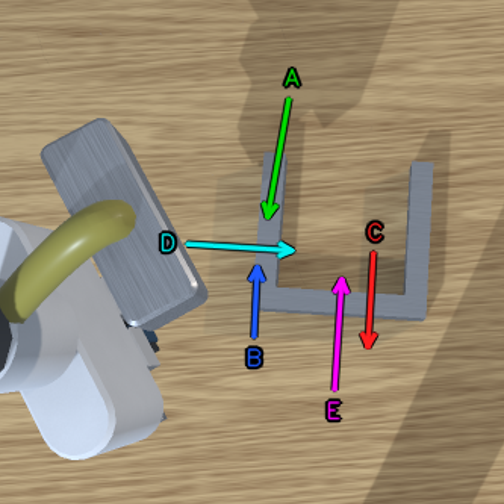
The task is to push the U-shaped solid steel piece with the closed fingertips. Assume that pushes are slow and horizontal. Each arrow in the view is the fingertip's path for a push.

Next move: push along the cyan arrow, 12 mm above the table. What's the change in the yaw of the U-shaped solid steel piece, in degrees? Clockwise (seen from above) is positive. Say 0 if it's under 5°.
0

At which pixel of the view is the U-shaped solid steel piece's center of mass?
(342, 256)

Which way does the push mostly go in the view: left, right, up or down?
right
